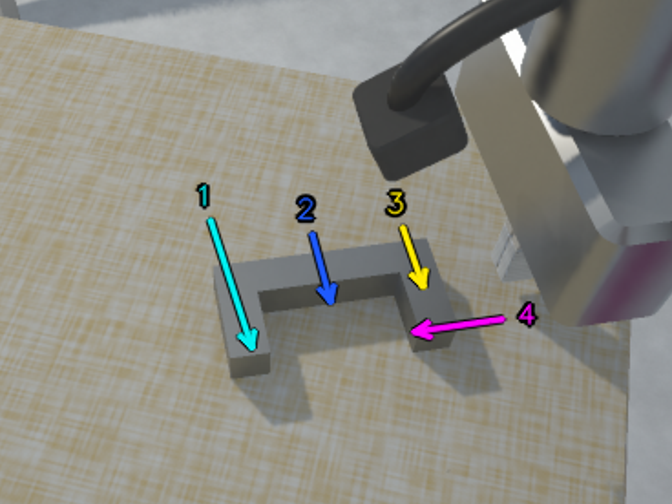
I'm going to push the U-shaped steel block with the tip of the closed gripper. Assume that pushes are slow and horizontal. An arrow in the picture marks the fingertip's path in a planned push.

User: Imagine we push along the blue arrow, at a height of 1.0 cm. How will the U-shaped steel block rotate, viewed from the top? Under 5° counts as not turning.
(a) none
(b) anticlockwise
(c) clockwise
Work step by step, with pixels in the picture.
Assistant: The push goes from (312, 234) to (330, 301).
In the picture, it goes mostly down.
The center of mass is at (328, 295).
The push's line passes through the center of mass.
Pushing down, through the center of mass, slides it with almost no turn.
Answer: a
